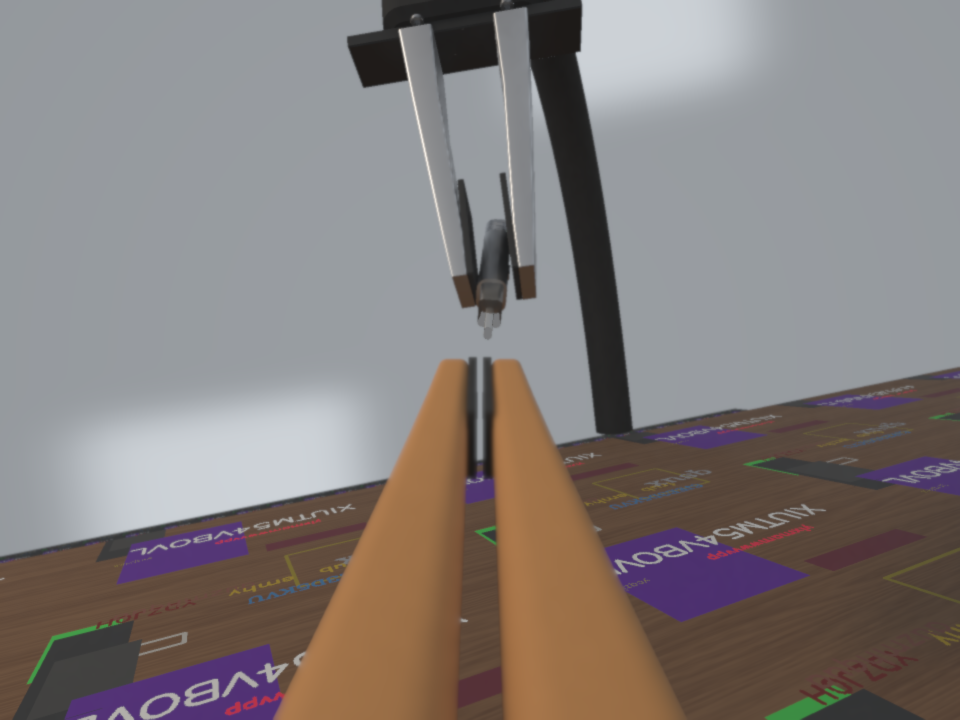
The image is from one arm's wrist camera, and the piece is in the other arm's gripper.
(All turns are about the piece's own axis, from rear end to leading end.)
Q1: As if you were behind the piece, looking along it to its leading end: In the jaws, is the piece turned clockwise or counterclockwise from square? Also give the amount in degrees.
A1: counterclockwise, 11°
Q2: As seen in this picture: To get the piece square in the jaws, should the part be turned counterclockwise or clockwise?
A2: counterclockwise
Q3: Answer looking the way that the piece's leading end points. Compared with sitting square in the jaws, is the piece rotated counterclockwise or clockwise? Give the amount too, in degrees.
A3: counterclockwise, 11°
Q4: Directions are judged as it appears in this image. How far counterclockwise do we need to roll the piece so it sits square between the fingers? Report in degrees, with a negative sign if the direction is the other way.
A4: 11
